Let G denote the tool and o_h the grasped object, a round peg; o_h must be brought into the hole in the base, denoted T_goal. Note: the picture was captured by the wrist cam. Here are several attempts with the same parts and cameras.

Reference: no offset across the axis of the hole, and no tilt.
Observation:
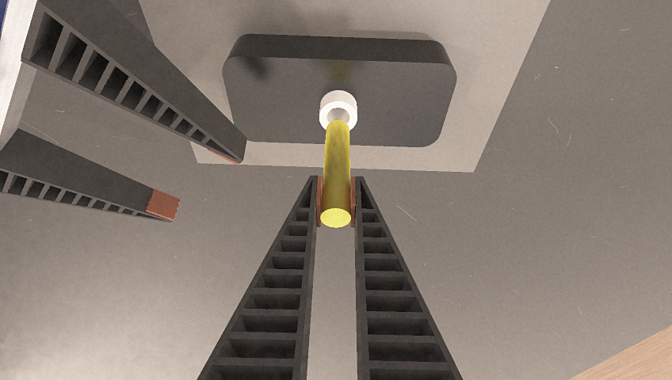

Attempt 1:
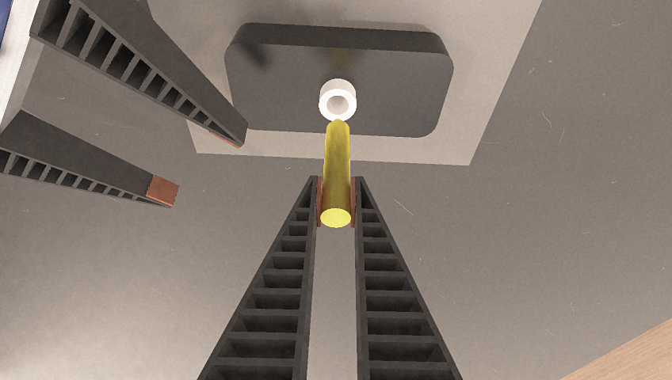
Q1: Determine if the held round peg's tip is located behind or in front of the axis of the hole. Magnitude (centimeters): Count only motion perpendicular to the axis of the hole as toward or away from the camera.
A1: 0.2 cm behind

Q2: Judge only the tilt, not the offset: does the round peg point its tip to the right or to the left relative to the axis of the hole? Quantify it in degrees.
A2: 0.0°
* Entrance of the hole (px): (337, 105)

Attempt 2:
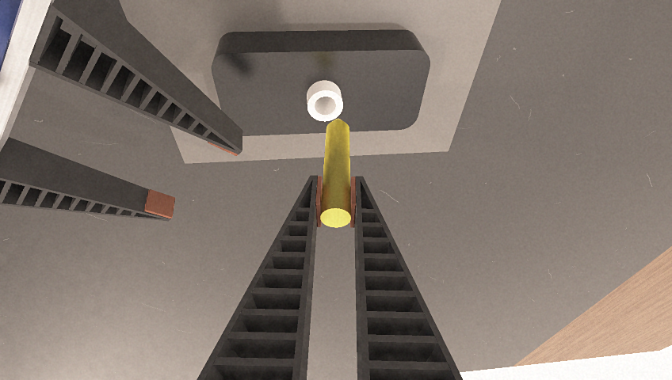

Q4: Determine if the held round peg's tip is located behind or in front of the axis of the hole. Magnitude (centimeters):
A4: 0.2 cm in front

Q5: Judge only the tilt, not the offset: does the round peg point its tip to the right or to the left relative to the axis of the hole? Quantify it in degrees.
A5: 6.9° right
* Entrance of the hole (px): (325, 106)

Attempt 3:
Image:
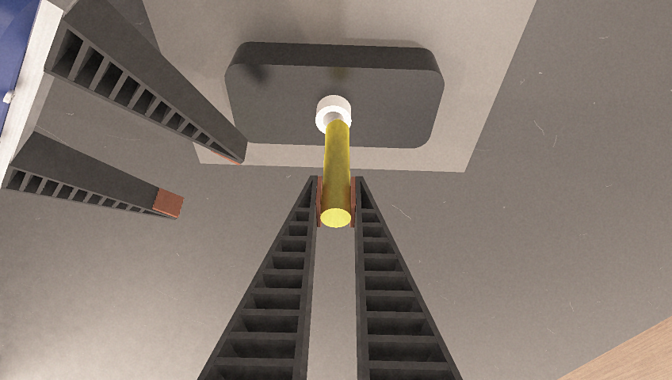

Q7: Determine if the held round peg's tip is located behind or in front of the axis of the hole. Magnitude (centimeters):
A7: 0.7 cm in front

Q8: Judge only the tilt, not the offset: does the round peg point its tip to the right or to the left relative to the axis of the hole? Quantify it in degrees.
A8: 0.3° left
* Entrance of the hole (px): (333, 121)

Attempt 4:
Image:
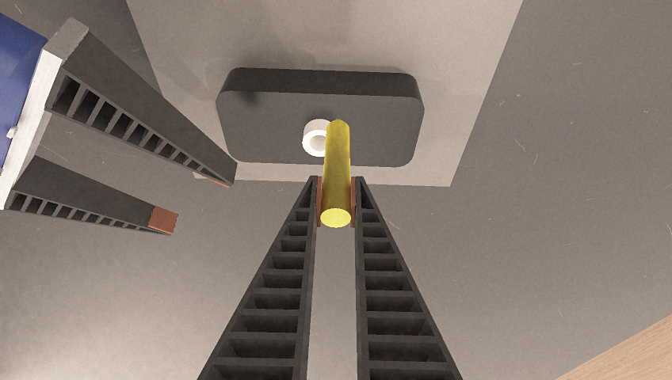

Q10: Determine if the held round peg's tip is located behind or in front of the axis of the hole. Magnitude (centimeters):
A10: 2.2 cm in front

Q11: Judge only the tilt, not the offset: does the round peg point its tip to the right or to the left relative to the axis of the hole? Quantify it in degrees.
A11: 0.0°
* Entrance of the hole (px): (319, 143)

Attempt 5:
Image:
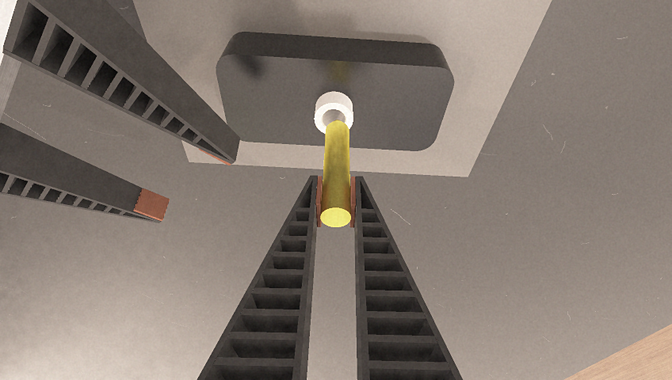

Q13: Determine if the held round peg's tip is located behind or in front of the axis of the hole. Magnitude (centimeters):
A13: 0.2 cm behind

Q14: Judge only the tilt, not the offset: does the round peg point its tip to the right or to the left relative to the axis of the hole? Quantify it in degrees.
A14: 0.2° left
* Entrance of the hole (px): (333, 119)
